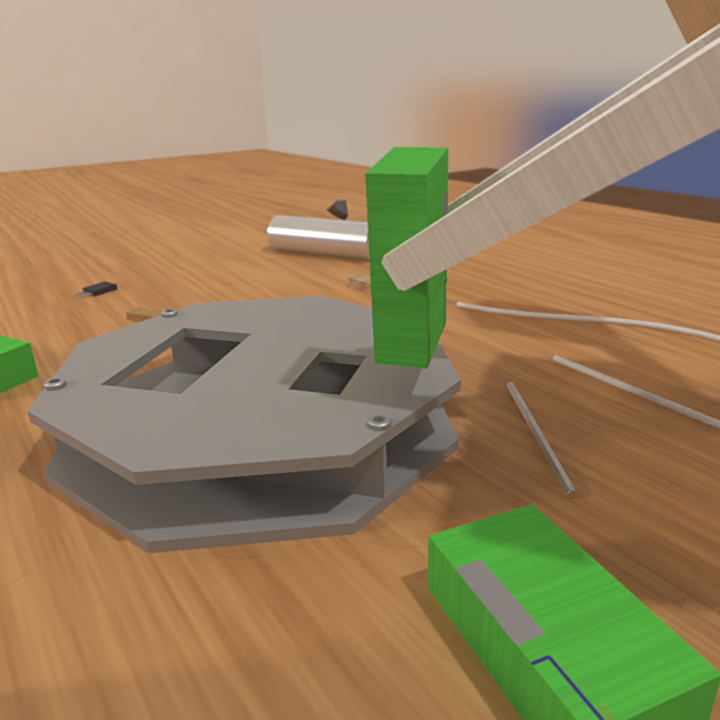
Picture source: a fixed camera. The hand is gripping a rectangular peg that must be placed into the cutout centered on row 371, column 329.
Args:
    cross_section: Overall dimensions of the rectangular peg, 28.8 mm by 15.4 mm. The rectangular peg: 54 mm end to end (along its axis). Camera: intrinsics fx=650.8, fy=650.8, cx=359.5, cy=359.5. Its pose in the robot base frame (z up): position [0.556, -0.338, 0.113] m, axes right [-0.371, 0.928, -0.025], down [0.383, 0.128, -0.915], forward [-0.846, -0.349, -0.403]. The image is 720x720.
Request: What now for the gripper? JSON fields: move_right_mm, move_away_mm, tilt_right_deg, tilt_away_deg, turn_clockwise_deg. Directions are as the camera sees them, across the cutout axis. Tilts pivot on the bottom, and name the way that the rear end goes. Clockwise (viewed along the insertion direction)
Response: {"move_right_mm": -26.0, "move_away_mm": 8.9, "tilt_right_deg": 2, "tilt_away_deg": 6, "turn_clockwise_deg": -1}

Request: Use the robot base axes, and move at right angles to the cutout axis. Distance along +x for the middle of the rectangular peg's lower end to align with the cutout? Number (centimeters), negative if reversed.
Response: 0.13

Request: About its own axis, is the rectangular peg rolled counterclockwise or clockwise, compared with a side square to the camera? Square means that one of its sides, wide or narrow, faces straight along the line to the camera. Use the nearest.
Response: Clockwise

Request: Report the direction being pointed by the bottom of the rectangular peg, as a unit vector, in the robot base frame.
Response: [-0.11, -0.01, -0.99]

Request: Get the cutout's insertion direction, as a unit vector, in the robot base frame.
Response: [0.00, 0.00, -1.00]

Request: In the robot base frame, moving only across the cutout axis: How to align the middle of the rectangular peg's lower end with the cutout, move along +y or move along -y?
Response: -y

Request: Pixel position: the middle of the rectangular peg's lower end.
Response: (412, 342)

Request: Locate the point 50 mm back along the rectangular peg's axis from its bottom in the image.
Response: (409, 175)

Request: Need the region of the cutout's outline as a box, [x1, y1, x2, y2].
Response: [287, 351, 367, 395]

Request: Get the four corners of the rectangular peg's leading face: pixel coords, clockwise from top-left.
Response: (398, 318), (446, 323), (427, 368), (374, 363)

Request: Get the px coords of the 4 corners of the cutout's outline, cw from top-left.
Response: (320, 351), (367, 355), (339, 395), (287, 389)

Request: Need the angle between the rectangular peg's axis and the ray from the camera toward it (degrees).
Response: 61°

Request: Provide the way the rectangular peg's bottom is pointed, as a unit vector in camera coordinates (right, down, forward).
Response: [0.05, 0.86, 0.50]

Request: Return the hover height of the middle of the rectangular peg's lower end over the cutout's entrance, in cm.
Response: 1.34 cm

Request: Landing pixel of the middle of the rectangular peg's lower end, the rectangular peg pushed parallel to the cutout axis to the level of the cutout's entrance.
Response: (411, 382)
